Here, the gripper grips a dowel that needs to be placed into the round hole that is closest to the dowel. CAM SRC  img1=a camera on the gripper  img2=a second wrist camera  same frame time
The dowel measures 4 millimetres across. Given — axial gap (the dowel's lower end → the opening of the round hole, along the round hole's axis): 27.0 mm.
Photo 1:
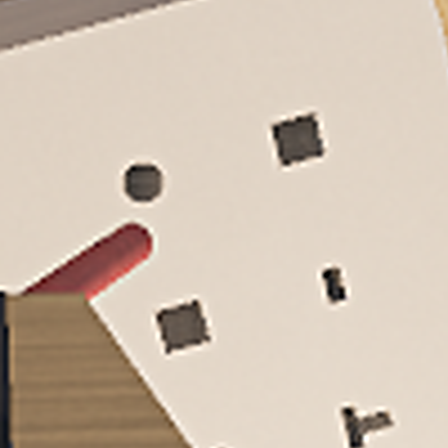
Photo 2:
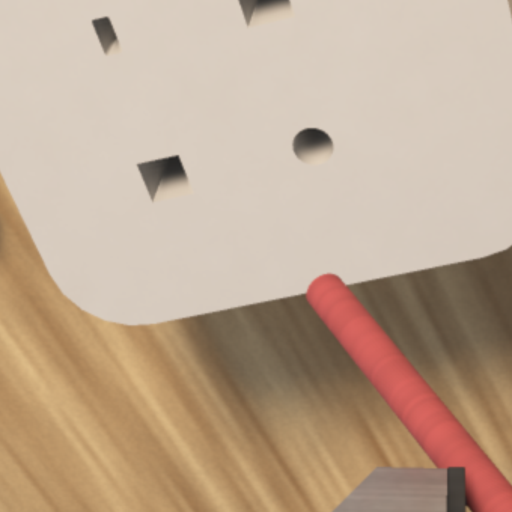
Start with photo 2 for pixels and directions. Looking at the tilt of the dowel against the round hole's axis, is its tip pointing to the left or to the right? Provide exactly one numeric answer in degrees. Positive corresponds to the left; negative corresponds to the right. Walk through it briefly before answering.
Tip at (324, 290)
30 mm back along its center line: (467, 469)
If it were straight, that would be at (293, 487)
The difference has a component of 170.0 px to the right
At about 11.88 px/mm, that's 170.0 / 11.88 = 14.3 mm
Its rear end leans asin(14.3 / 30) = 28° that way, so its tip points to the left
Final answer: 28

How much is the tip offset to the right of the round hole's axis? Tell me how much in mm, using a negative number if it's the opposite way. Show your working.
Tip at (324, 290), round hole at (313, 146)
Gap along the axis ≈ 27.0 mm
Pushed straight in, it lands at (344, 164)
Its miss has a component of 34.5 px to the right
Scale that way ≈ 8.7 px/mm
Offset = 34.5 / 8.7 = 4.0 mm
Final answer: 4.0

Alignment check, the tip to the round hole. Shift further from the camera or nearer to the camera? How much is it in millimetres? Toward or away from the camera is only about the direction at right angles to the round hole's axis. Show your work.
Photo 2: tip at (324, 290), round hole at (313, 146)
Photo 1: tip at (134, 242), round hole at (143, 182)
Let g be the gap along the axis, d the offset away from photo 2's camera, and s the offset to the right in photo 2
s ≈ 4.0 mm
In photo 2 it looks 13.8 mm out along the axis: 0.46 g + 0.89 d - 0.02 s = 13.8
In photo 1 it looks 5.1 mm out along the axis: 0.3 g - 0.83 d - 0.47 s = 5.1
Solving: g = 27.3 mm, d = 1.5 mm
Final answer: nearer, 1.5 mm
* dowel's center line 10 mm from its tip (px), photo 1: (90, 272)
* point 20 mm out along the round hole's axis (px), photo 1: (163, 240)
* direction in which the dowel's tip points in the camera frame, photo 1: [0.45, -0.19, 0.87]
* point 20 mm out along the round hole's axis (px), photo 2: (295, 235)
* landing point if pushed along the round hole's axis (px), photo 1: (111, 164)

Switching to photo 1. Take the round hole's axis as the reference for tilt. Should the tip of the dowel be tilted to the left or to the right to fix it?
The tip should be tilted to the left.

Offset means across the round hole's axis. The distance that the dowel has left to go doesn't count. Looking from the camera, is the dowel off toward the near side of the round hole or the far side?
Near side

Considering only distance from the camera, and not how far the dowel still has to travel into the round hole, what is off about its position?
It is too close to the camera

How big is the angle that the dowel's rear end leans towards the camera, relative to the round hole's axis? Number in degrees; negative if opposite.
10

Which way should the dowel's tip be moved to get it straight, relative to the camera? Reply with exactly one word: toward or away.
toward
